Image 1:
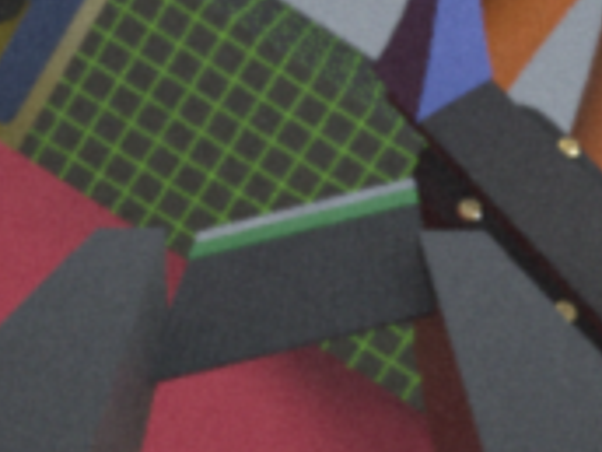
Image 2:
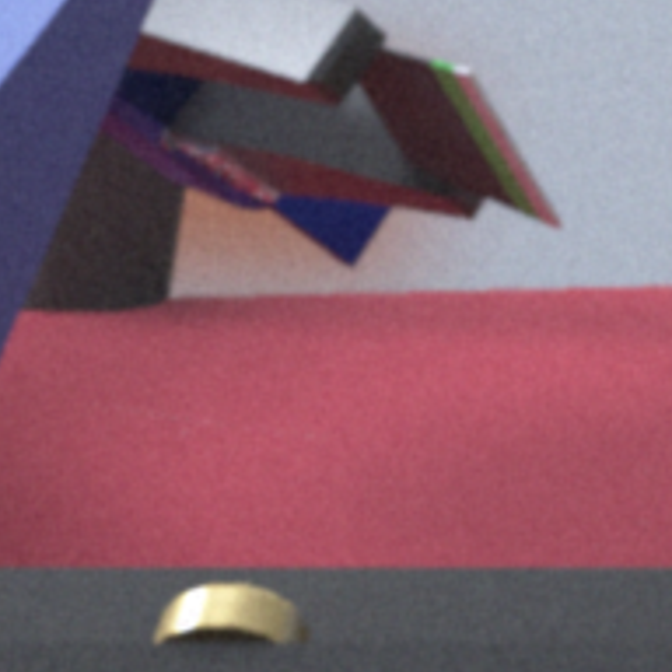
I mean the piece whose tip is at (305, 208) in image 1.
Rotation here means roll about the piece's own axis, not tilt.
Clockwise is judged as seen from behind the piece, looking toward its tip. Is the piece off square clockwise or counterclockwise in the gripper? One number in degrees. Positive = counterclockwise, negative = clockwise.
16

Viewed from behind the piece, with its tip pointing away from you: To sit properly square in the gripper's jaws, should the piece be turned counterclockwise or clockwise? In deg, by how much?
clockwise, 16 deg
